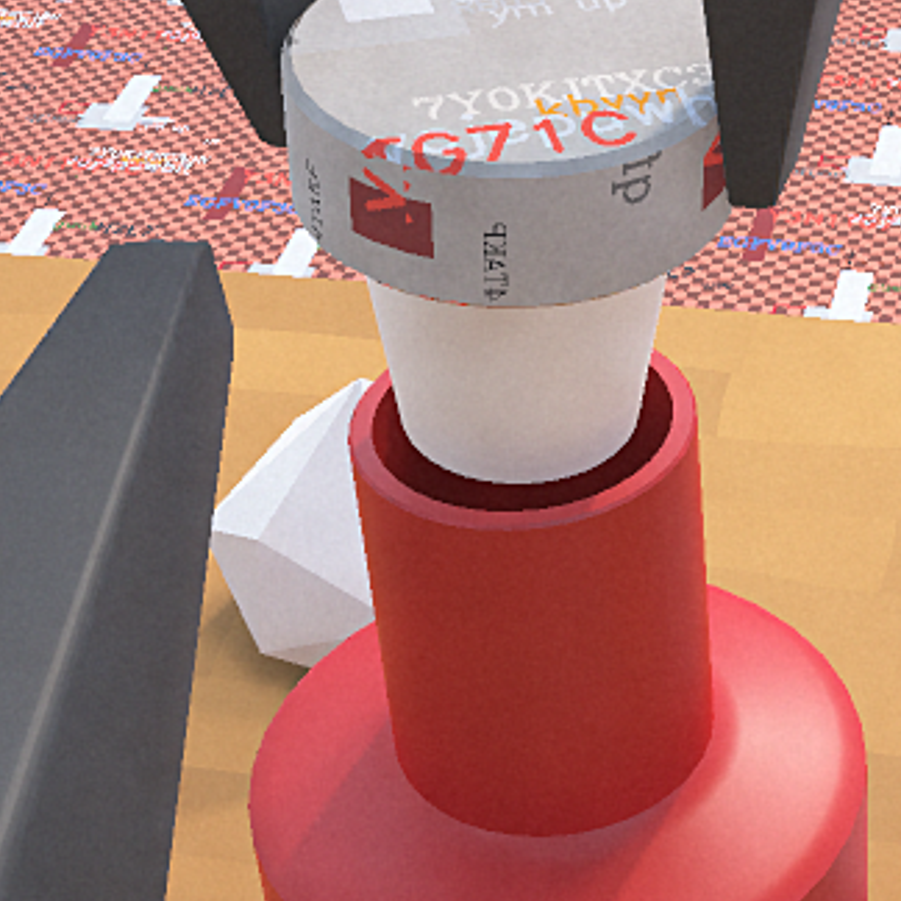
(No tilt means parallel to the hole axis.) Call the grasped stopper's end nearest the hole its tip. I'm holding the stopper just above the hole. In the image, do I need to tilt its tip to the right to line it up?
Yes
